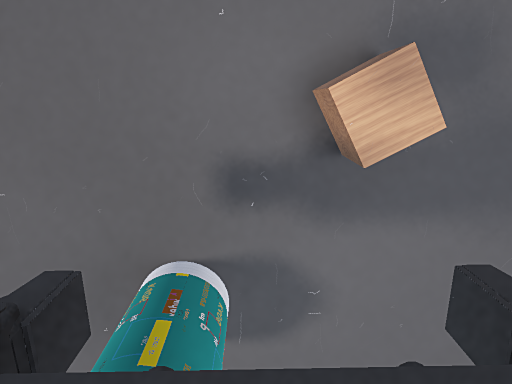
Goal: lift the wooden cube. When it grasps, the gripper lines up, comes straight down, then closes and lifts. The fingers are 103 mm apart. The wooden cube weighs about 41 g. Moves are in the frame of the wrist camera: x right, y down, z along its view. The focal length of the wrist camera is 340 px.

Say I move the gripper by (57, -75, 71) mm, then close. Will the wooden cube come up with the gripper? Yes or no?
Yes
